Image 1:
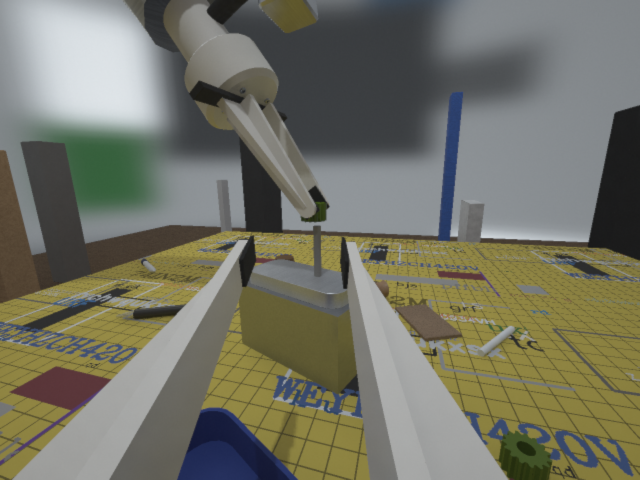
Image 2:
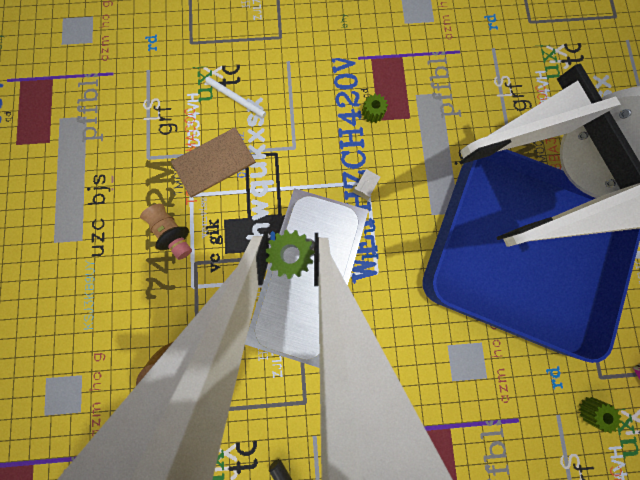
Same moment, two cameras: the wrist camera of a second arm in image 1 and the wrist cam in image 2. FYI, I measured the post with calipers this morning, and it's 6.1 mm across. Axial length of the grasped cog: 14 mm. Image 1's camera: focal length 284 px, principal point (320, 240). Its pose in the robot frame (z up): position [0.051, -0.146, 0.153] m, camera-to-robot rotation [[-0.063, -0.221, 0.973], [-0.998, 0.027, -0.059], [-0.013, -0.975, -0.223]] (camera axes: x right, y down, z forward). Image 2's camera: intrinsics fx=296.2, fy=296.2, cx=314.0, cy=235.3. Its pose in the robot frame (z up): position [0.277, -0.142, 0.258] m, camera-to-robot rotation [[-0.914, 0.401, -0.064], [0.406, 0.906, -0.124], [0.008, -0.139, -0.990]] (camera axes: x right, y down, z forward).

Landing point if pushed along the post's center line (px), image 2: (292, 256)

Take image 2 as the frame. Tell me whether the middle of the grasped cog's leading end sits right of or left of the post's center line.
Left

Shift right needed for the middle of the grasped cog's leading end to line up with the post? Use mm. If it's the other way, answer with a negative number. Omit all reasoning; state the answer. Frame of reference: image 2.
7.9
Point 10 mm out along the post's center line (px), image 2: (308, 242)

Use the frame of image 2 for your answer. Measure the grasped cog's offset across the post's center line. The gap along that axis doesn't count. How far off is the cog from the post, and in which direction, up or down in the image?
5.7 mm down

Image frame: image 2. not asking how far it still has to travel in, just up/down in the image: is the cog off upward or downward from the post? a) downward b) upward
a
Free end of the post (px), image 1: (317, 226)
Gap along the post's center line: 3.1 mm
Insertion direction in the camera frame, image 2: [-0.01, 0.14, 0.99]
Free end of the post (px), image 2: (308, 244)
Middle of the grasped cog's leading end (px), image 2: (292, 255)
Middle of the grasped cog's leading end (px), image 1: (313, 220)
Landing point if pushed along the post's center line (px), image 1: (313, 224)
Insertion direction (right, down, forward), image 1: [0.01, 0.97, 0.22]
